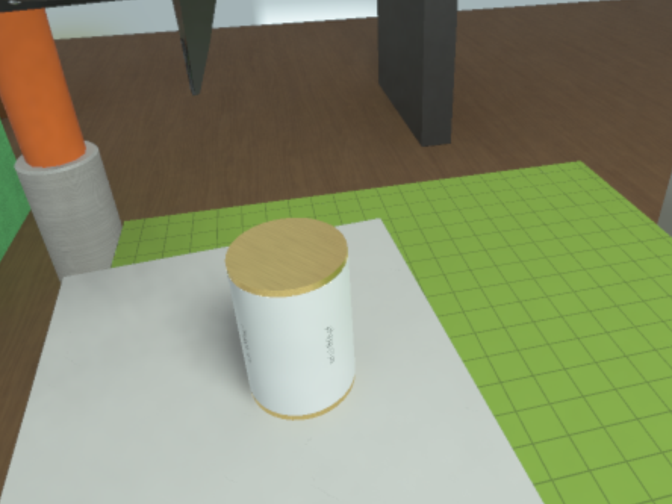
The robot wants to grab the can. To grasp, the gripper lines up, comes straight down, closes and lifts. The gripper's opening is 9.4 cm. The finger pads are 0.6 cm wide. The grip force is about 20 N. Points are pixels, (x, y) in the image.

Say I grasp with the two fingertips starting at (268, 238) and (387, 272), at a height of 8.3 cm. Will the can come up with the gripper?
No.
